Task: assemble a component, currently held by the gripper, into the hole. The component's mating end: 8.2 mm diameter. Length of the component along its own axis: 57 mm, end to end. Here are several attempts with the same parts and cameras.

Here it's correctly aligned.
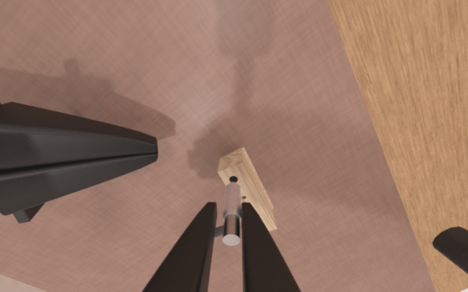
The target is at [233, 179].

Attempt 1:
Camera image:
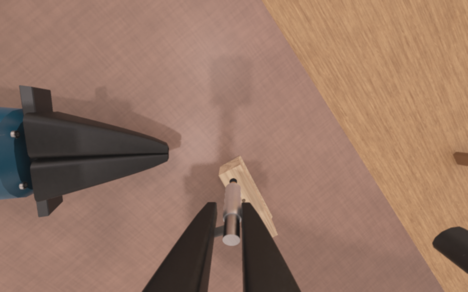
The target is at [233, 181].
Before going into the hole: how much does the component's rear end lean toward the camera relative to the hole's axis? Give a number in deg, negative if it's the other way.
-13
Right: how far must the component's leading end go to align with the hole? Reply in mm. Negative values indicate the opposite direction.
0
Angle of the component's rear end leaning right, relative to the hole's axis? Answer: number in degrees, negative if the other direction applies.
-4
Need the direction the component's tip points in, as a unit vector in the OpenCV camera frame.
[0.02, -0.43, 0.90]

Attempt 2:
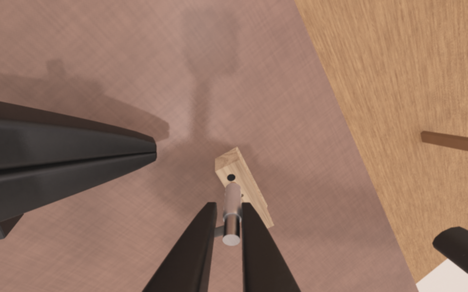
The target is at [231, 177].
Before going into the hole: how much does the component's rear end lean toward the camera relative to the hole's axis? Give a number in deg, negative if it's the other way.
-3
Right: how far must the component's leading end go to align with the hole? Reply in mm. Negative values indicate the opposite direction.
-1
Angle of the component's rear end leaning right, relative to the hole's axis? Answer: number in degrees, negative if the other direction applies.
-9
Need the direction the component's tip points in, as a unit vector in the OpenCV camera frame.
[0.02, -0.43, 0.90]

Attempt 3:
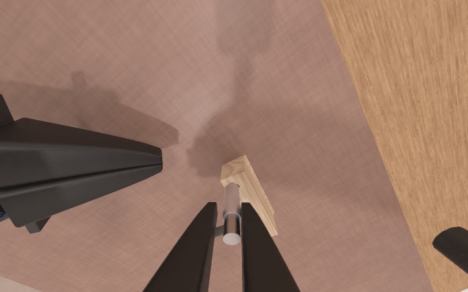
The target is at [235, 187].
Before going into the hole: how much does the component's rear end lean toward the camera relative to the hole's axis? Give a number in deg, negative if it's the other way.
2
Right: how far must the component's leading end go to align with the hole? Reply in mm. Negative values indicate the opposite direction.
4
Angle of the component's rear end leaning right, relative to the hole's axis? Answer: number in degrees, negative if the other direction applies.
1
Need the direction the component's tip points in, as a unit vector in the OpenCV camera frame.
[-0.01, -0.39, 0.92]

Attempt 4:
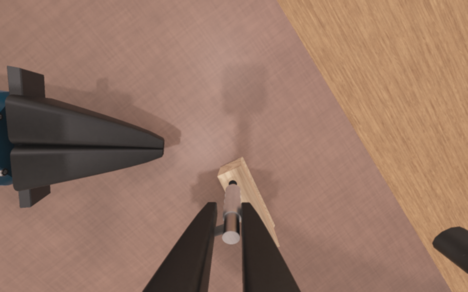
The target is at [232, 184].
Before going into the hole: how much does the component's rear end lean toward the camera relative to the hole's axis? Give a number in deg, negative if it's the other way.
-10
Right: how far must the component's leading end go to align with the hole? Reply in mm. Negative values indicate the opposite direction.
-1
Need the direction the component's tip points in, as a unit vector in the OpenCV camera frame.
[0.02, -0.34, 0.94]

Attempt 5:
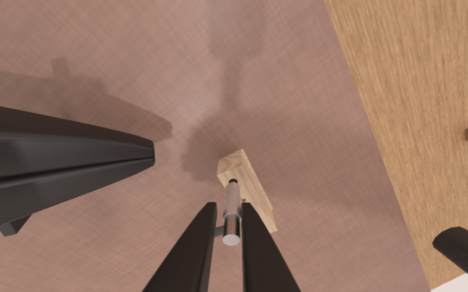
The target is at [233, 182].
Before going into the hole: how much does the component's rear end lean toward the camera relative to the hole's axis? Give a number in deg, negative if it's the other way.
0
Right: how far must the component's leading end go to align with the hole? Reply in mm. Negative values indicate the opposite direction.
0
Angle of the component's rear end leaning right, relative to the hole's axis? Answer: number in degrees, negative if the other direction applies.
-2
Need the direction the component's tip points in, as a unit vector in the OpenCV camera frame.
[0.02, -0.43, 0.90]

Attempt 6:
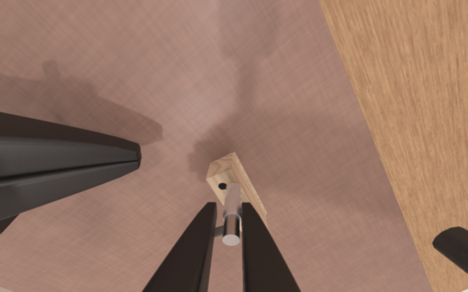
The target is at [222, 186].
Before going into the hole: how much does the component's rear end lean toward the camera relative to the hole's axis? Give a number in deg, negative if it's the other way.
0
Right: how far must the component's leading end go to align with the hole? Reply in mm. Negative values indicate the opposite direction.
-11
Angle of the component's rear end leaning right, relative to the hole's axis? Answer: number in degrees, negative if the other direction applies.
0
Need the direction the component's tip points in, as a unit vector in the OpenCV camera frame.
[0.03, -0.43, 0.90]

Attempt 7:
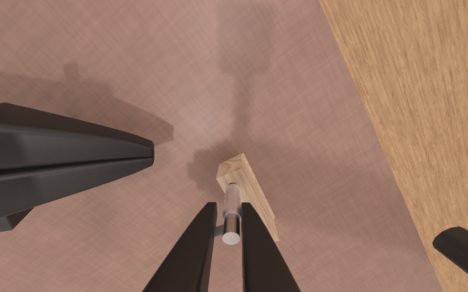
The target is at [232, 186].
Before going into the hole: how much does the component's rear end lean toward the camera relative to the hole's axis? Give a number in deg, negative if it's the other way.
0
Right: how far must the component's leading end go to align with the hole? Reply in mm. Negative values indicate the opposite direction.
0
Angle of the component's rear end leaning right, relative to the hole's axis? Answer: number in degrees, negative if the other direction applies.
0
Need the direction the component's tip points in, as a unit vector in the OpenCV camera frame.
[0.02, -0.37, 0.93]
